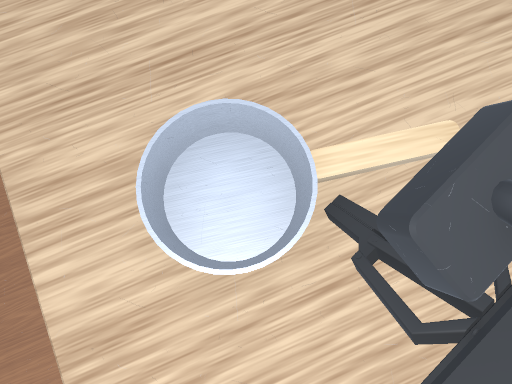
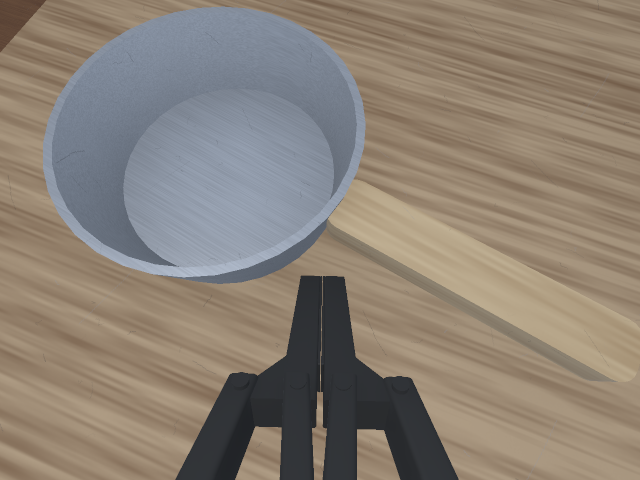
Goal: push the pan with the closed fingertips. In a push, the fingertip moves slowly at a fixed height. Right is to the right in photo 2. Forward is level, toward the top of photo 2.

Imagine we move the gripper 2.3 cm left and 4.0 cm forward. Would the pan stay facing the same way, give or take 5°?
Yes
